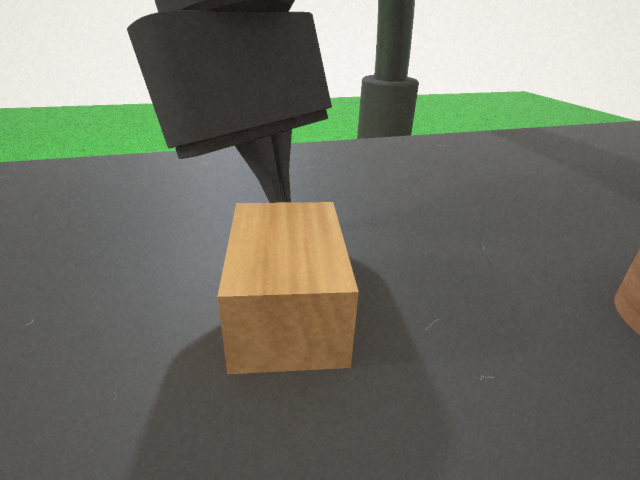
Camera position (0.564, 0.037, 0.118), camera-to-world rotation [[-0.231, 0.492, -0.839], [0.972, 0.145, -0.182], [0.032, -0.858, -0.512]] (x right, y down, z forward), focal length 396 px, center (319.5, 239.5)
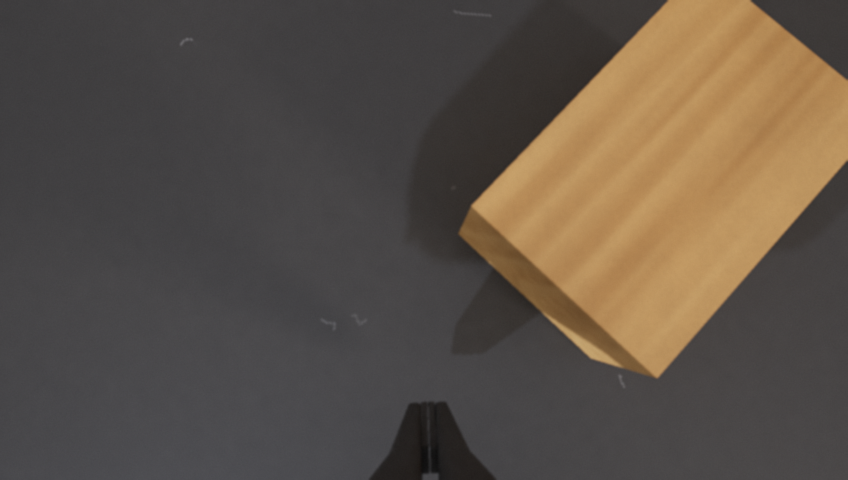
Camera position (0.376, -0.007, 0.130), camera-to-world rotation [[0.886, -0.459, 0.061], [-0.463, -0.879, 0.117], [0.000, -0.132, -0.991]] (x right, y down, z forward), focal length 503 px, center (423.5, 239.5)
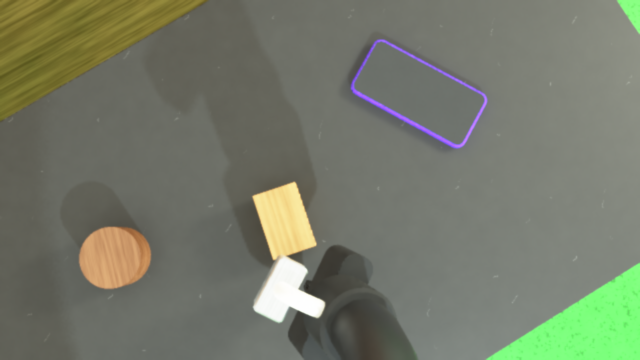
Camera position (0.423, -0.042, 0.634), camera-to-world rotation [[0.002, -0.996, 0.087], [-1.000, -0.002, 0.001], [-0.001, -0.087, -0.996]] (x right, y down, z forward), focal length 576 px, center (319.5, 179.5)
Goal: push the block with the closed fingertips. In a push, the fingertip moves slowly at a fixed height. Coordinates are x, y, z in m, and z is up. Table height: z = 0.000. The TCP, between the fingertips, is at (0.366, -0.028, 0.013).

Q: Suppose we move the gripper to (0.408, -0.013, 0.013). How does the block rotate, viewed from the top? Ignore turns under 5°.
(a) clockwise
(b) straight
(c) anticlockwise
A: b
